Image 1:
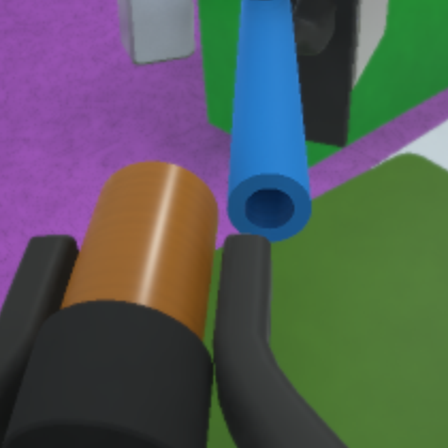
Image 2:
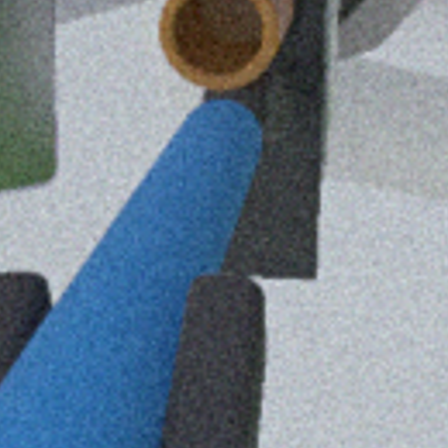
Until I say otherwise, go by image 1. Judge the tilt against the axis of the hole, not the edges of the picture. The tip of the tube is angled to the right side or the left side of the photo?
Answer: It is angled to the right side.
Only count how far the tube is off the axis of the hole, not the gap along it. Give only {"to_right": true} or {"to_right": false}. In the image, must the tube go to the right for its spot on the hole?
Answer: {"to_right": false}
